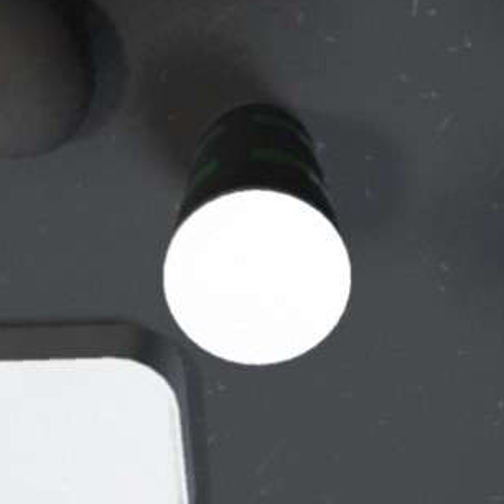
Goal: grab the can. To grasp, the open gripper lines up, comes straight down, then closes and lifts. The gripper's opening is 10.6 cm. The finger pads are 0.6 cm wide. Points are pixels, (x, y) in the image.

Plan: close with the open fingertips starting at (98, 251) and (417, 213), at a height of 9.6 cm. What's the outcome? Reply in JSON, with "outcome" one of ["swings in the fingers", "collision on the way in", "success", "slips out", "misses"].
{"outcome": "success"}
